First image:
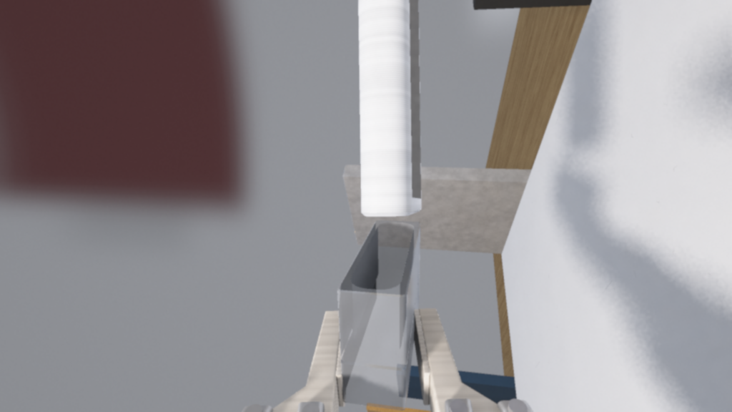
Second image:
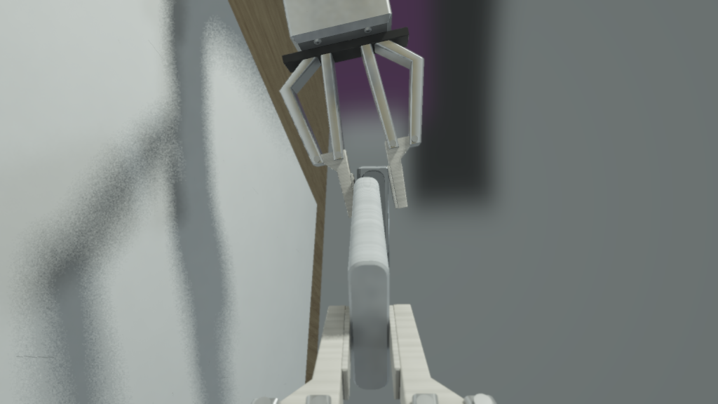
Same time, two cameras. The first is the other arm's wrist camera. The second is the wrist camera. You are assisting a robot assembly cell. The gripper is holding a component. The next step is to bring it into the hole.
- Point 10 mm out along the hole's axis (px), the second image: (372, 222)

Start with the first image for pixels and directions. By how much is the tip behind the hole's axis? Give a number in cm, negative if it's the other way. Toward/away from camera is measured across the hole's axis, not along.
-0.01
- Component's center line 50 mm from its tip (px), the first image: (394, 67)
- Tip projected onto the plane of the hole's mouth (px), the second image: (368, 220)
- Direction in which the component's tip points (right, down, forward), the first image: [0.01, 1.00, 0.01]
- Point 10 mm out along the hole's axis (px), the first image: (387, 221)

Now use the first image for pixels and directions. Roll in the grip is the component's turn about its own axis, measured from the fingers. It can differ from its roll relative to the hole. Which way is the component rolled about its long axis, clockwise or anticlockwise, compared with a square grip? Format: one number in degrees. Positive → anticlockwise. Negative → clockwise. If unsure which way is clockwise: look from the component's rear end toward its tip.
0
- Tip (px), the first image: (396, 213)

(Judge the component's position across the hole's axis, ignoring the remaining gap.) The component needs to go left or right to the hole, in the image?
Left

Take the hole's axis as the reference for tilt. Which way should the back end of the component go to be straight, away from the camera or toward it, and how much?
Toward the camera, 15 degrees.

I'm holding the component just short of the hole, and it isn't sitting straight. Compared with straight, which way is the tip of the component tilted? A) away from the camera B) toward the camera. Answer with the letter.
B
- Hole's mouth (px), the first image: (387, 248)
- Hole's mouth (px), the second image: (373, 219)

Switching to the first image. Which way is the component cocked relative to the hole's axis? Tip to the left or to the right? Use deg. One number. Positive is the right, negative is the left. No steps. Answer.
1
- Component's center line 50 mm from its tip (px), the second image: (368, 271)
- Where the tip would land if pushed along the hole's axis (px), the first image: (396, 248)
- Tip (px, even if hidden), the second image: (367, 223)
